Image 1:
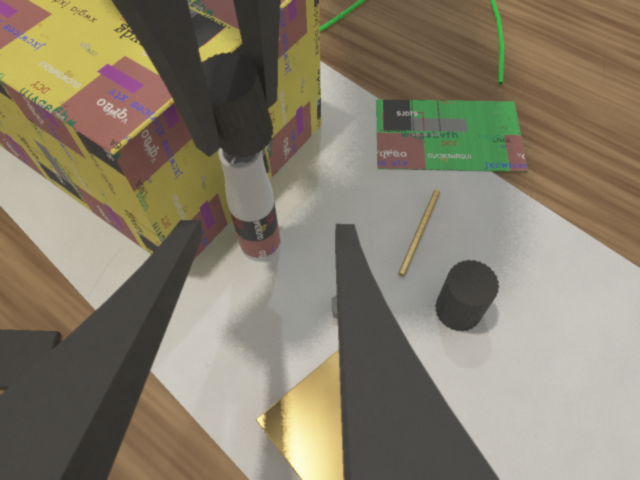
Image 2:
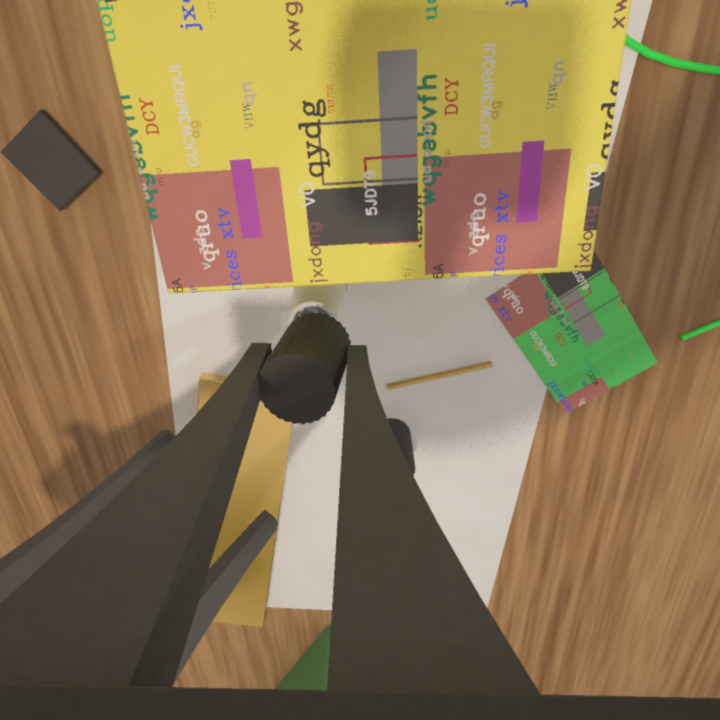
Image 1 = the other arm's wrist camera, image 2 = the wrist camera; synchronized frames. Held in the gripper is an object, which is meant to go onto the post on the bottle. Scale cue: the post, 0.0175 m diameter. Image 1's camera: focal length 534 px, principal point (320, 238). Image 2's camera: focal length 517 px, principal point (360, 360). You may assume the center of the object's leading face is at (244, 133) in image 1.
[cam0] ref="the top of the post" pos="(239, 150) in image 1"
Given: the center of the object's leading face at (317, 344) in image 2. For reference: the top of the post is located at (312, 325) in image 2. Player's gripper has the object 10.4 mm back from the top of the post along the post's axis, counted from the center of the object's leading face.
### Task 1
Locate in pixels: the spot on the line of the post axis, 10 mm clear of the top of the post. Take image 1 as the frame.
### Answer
(236, 134)

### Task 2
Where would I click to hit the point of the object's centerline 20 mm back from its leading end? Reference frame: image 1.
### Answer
(232, 99)

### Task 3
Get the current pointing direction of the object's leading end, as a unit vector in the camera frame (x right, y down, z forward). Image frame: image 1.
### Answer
[0.10, 0.42, 0.90]

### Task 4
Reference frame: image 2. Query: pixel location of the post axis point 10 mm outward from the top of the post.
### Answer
(310, 337)

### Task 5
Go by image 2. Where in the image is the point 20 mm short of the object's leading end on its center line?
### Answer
(304, 371)

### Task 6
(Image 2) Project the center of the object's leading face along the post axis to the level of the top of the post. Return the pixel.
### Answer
(320, 331)

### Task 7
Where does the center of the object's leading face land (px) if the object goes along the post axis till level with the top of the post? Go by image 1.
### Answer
(248, 150)

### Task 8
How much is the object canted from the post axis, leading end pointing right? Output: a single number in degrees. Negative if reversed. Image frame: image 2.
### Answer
7

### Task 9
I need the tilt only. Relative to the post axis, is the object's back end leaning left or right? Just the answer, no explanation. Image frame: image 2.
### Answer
left

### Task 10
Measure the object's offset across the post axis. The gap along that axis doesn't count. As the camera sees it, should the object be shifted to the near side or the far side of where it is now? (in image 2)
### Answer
the near side

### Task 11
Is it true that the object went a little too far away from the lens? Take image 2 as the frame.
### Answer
Yes

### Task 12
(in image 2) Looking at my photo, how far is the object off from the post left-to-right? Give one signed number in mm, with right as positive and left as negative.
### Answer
+2.9 mm

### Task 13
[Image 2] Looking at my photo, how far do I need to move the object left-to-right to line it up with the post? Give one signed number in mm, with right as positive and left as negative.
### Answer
-2.9 mm
